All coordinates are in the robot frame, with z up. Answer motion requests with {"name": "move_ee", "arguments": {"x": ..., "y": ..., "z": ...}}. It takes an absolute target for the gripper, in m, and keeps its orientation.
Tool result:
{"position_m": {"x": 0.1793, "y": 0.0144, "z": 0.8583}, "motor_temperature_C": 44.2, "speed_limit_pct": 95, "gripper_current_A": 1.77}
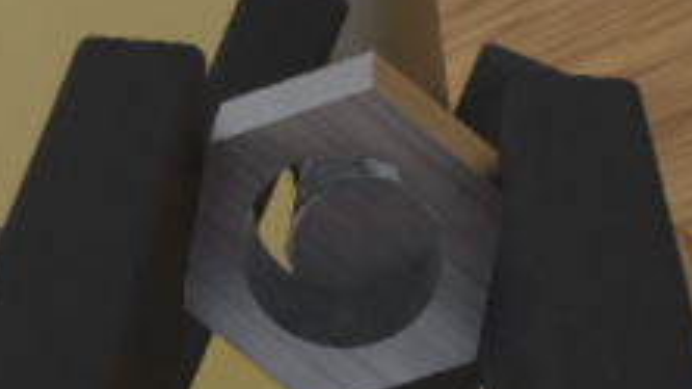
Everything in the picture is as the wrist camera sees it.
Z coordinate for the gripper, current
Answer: 0.8583
